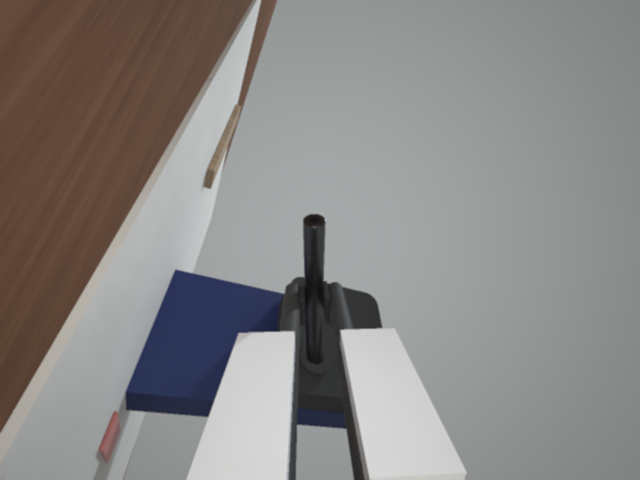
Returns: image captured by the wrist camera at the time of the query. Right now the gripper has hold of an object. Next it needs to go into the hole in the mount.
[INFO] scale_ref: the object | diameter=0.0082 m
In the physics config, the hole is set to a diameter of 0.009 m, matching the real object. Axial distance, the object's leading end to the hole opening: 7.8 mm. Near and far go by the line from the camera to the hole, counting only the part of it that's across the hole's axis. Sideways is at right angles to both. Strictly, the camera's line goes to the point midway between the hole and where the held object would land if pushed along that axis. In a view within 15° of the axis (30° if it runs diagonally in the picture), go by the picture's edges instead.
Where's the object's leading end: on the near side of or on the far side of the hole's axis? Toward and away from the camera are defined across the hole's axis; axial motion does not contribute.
near side
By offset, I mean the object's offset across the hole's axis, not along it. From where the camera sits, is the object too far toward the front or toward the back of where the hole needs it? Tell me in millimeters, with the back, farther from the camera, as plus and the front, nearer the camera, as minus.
-6.4 mm
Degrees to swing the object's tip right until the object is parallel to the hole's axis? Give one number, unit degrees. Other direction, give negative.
-20
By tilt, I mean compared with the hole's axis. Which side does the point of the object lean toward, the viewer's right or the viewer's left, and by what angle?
The viewer's right, 20°
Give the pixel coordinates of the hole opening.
[316, 356]
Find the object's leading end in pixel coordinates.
[313, 356]
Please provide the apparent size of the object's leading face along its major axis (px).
15 px
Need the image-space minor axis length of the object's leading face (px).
14 px
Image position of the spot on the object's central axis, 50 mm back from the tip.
[313, 300]
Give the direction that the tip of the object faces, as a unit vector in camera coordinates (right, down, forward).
[-0.02, 0.76, 0.65]
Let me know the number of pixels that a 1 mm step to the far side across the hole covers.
1.5
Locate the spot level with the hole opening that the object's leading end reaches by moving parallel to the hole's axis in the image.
[308, 361]
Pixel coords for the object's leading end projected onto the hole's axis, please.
[321, 350]
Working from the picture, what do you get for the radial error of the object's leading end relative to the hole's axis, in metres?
0.0065 m
